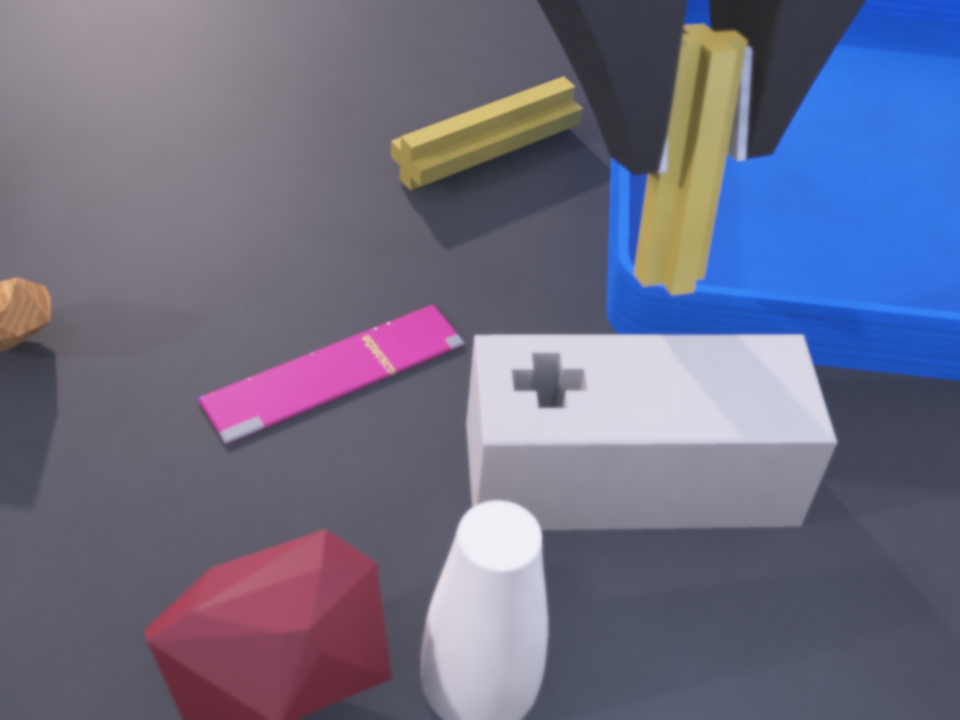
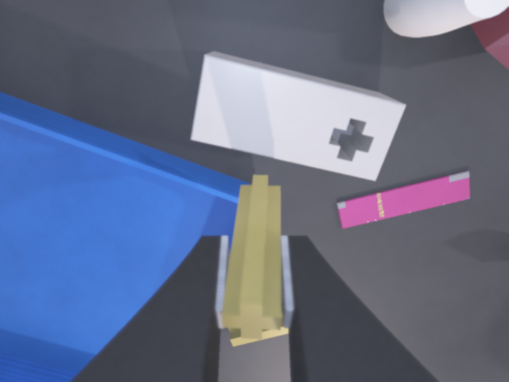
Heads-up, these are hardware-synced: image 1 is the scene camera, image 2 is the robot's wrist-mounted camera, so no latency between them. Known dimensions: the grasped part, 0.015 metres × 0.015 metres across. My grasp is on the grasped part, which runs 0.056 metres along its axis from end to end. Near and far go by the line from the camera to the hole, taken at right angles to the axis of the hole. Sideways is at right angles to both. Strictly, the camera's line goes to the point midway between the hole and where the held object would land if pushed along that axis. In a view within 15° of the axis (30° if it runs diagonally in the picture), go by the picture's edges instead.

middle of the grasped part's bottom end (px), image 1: (668, 276)
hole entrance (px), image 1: (549, 379)
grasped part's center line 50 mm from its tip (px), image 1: (703, 65)
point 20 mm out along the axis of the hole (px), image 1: (560, 314)
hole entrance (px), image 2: (351, 140)
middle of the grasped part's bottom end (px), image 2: (260, 191)
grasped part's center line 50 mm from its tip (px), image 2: (252, 302)
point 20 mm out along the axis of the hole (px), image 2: (366, 157)
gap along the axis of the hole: 6 mm
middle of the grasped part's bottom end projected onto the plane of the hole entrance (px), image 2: (260, 185)
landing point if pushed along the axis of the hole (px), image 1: (664, 295)
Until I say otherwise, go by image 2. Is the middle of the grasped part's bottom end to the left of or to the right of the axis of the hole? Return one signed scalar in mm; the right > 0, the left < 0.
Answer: -38
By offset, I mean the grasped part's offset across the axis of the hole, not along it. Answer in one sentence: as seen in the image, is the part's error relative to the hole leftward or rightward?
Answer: Its error is leftward.
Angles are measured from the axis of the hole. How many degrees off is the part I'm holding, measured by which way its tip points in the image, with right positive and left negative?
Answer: 8°
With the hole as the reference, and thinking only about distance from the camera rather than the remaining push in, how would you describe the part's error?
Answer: Further from the camera than the target
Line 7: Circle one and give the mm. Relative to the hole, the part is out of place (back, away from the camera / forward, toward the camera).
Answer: Back, away from the camera, 3 mm
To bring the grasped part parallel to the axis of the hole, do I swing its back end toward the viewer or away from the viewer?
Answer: toward
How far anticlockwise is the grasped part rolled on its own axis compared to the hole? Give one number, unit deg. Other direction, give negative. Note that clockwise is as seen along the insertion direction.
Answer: 13
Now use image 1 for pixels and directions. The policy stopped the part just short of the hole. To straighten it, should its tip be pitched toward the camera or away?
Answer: Its tip should be pitched away from the camera.
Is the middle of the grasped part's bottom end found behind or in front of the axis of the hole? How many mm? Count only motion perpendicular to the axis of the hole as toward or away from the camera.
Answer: behind, 32 mm
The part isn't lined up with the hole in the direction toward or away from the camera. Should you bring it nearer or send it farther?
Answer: Nearer
